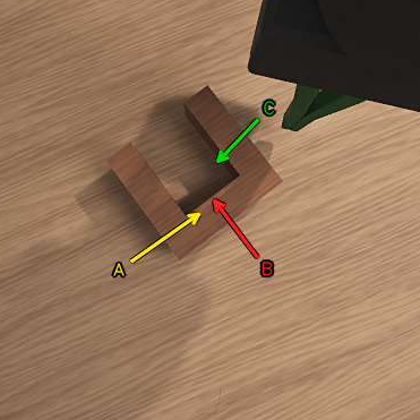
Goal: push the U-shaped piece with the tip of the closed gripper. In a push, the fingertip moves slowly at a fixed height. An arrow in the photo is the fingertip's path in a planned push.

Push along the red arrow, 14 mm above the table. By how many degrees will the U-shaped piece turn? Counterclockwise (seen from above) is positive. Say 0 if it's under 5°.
0
